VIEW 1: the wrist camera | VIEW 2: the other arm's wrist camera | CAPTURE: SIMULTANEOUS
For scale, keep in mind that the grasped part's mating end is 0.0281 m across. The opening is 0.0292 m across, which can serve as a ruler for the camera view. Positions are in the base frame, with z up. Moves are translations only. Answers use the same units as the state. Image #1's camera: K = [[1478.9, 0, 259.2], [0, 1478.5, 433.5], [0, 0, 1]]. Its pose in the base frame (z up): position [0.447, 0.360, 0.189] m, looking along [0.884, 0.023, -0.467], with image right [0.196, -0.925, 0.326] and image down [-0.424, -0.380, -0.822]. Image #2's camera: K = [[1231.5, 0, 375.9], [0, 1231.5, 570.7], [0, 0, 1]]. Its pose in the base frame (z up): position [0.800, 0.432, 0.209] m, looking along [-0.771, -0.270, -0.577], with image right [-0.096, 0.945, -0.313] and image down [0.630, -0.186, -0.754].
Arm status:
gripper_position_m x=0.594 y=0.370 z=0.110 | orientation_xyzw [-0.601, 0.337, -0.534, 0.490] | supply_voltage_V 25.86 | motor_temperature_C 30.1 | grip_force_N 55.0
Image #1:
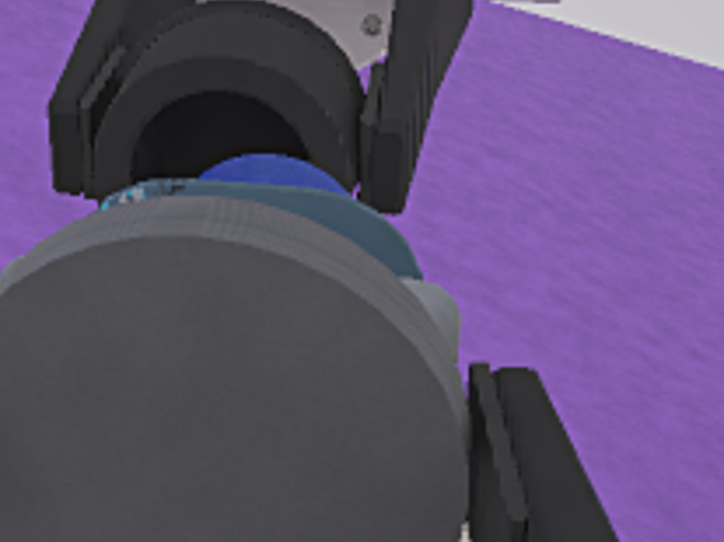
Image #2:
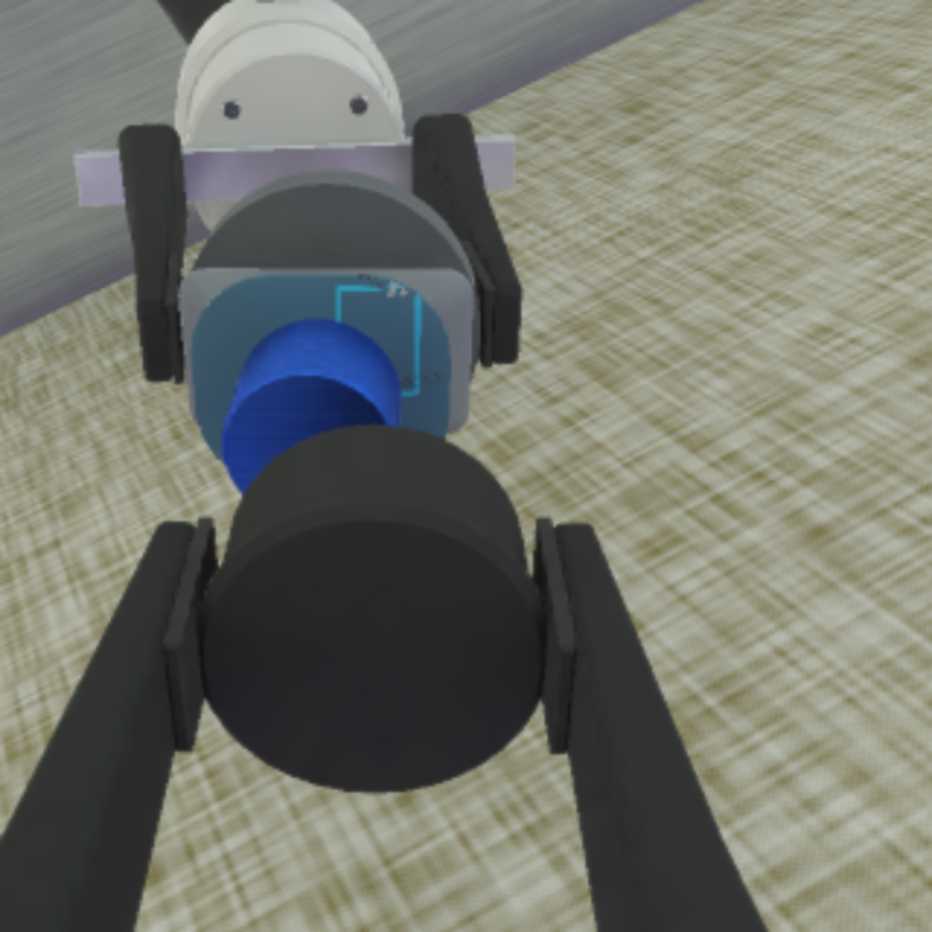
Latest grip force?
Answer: 55.0 N
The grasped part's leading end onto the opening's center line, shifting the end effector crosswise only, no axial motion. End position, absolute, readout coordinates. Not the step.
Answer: x=0.593 y=0.380 z=0.104
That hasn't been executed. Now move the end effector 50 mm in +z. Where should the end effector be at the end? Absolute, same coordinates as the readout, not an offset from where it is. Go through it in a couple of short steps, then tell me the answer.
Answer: Now at x=0.594 y=0.370 z=0.110
Move by x=0.000 y=0.000 z=0.050
x: 0.594 + 0.000 = 0.594
y: 0.370 + 0.000 = 0.370
z: 0.110 + 0.050 = 0.160
Answer: x=0.594 y=0.370 z=0.160
